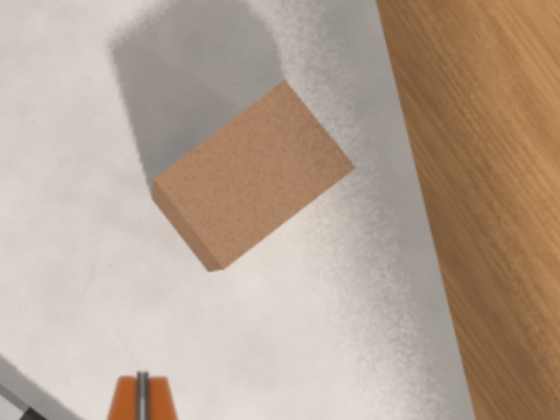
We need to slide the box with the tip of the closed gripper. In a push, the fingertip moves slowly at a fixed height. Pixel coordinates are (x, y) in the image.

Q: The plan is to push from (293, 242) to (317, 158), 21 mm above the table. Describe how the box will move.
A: It slides, and turns counterclockwise by about 20° (seen from above).
